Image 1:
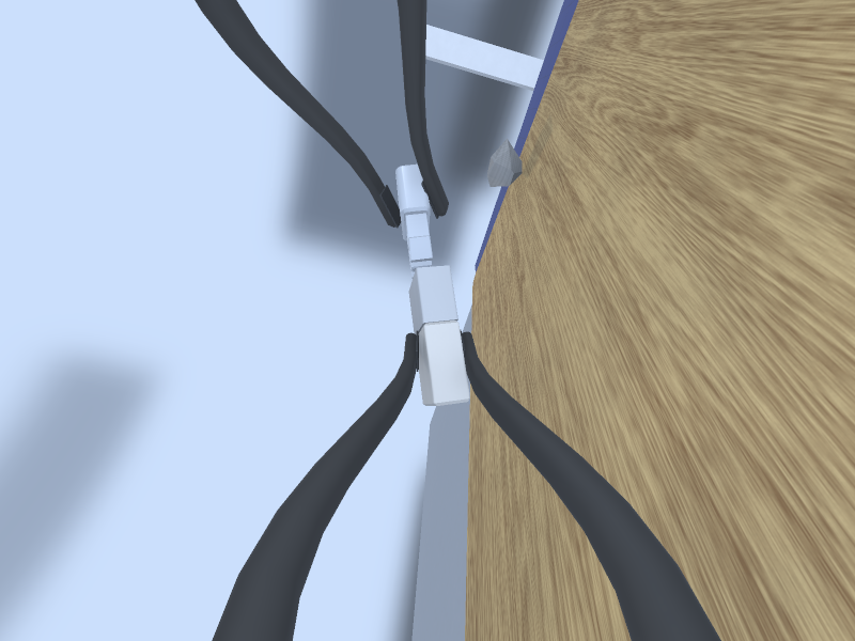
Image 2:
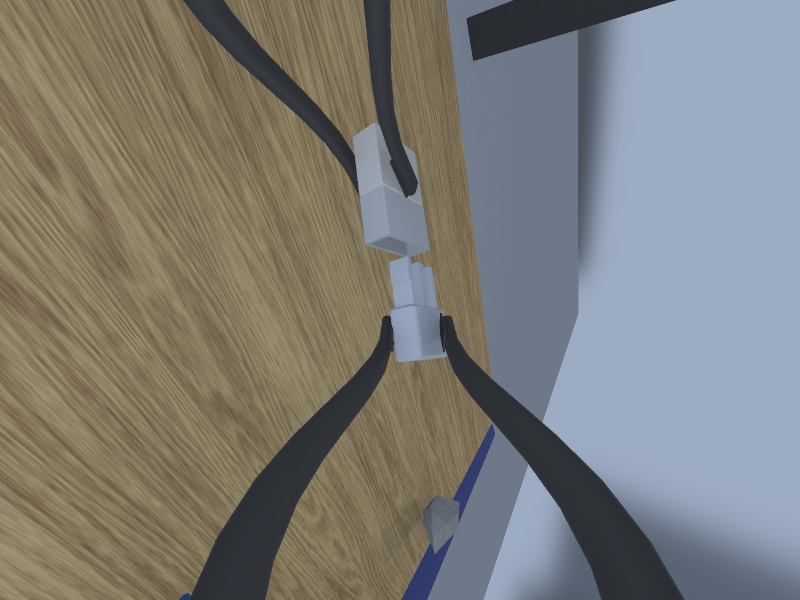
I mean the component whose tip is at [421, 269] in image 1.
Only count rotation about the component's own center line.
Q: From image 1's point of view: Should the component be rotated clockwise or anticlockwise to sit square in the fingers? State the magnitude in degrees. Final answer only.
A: anticlockwise, 29 deg
